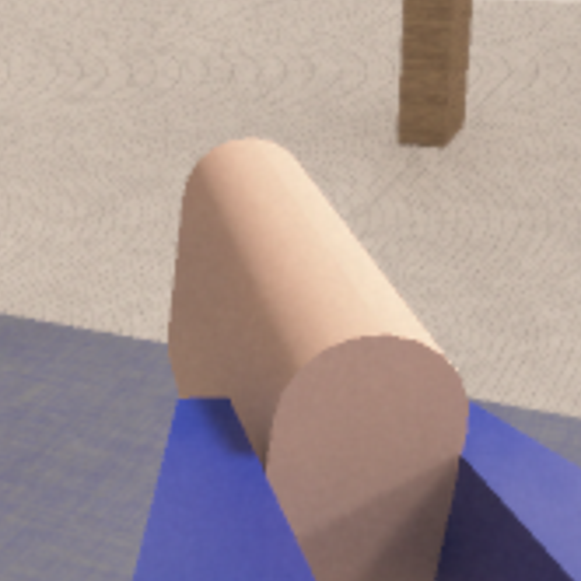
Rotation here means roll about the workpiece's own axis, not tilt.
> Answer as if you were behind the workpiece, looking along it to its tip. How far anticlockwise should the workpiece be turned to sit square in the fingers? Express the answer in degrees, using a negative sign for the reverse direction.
4

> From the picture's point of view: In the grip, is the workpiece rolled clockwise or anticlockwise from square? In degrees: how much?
4 deg clockwise

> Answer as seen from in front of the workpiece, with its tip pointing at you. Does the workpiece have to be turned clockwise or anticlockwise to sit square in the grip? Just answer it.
Clockwise
